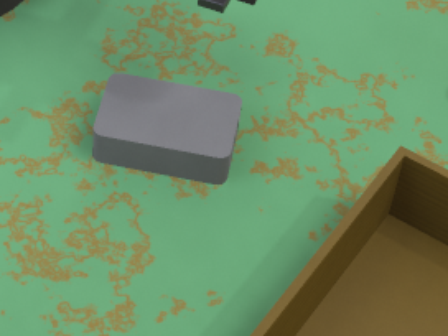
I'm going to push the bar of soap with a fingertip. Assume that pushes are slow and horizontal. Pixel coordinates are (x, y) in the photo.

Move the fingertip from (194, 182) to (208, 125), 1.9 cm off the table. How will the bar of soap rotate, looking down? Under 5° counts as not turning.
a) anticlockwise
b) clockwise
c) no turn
a
